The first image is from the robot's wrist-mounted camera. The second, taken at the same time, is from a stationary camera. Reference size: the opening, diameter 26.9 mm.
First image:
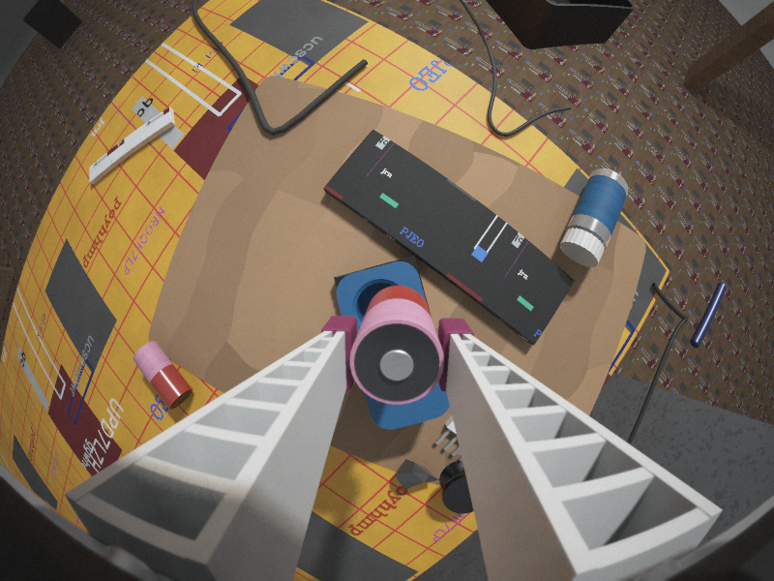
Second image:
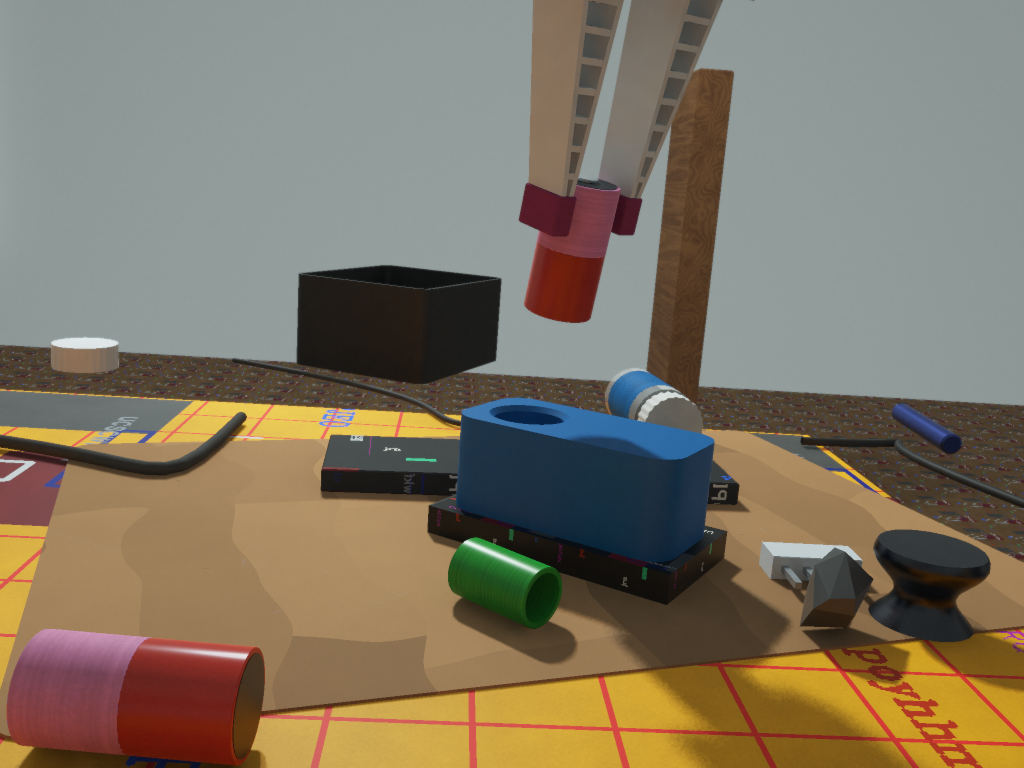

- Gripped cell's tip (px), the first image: [397, 316]
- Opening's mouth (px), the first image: [380, 307]
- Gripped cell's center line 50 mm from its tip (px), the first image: [396, 364]
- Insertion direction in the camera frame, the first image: [-0.01, 0.02, 1.00]
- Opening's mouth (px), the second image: [529, 414]
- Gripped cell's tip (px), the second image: [557, 311]
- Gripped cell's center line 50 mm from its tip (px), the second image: [586, 181]
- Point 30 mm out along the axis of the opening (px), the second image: [535, 337]
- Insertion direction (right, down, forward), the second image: [-0.07, 0.98, 0.21]
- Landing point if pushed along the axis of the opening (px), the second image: [548, 413]
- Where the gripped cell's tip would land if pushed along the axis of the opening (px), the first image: [396, 311]
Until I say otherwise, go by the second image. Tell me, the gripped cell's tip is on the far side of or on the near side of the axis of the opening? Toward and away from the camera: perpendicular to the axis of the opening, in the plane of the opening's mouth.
Far side
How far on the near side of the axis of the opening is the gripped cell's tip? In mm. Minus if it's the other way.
-4
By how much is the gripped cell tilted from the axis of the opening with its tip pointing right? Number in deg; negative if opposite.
-7
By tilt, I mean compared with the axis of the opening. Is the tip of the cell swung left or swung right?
It's swung left.
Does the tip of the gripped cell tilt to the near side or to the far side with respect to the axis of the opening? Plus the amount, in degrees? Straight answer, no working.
Far side, 10°
